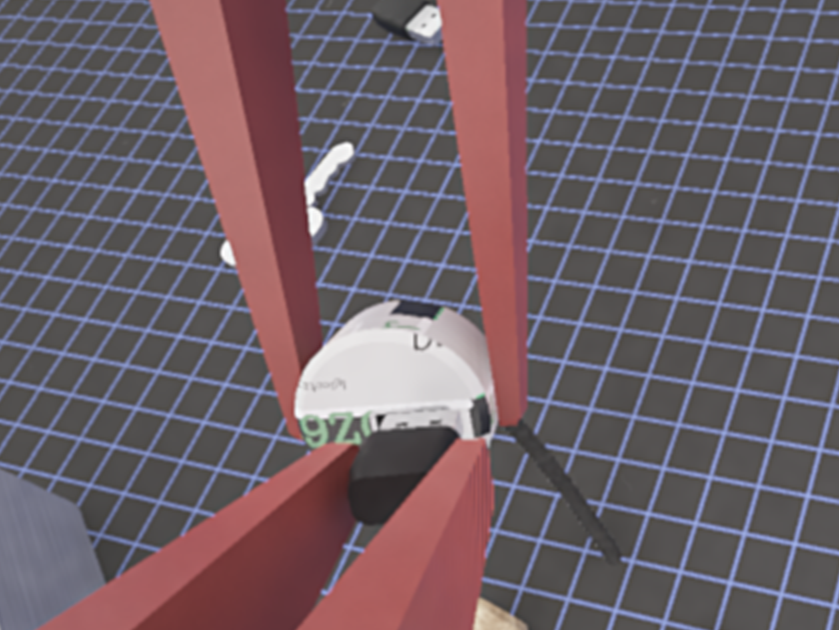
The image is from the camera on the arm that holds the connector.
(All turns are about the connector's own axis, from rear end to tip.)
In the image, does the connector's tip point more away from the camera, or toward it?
away
